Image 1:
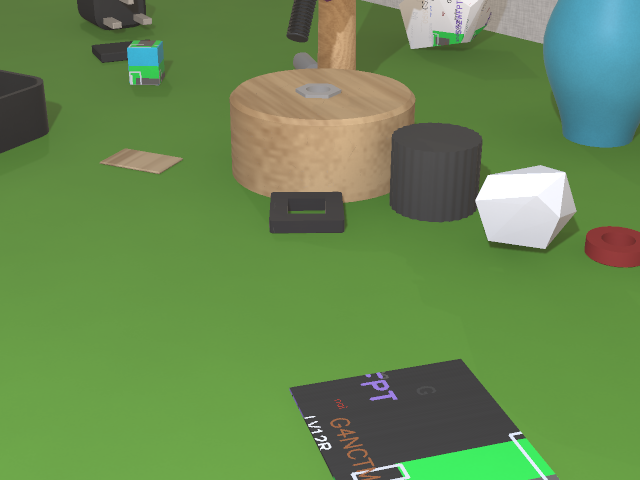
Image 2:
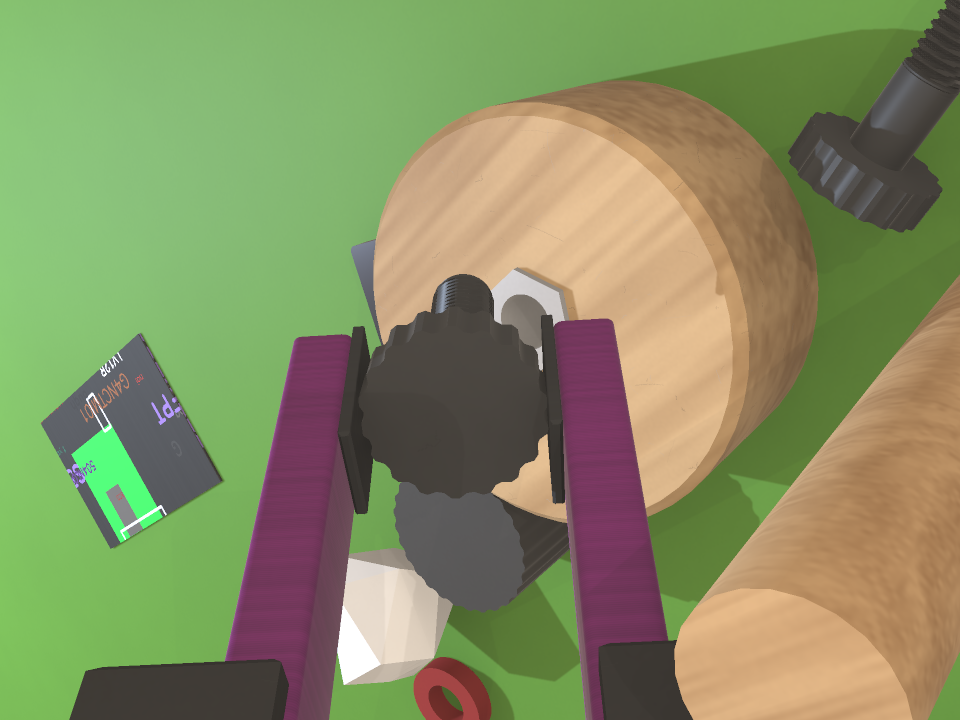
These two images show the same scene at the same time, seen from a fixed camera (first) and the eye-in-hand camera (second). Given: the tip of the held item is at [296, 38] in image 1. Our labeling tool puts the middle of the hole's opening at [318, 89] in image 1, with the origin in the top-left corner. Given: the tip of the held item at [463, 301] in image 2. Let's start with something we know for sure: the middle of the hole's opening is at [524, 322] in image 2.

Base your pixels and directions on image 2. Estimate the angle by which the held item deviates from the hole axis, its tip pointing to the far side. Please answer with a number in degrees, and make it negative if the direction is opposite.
30

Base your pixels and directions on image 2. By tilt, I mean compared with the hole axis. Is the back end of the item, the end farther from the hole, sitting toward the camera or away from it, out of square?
Toward the camera

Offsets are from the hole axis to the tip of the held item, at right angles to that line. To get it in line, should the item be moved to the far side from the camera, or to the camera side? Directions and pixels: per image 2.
To the far side from the camera, 7.1 mm.

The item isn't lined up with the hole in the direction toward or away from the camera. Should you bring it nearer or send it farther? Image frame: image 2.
Farther

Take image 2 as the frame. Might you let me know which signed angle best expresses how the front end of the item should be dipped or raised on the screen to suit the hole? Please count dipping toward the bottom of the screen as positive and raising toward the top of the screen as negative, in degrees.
+19°

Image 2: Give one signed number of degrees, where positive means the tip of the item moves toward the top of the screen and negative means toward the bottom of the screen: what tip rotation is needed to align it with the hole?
-19
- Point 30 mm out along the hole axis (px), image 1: [318, 20]
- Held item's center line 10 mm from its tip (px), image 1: [301, 16]
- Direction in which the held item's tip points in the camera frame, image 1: [-0.20, 0.97, -0.13]
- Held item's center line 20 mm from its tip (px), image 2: [459, 349]
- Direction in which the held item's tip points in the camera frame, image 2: [0.02, -0.40, 0.92]
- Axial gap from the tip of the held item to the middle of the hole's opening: 21.0 mm
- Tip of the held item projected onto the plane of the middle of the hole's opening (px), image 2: [533, 269]
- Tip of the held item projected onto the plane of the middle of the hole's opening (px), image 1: [297, 85]
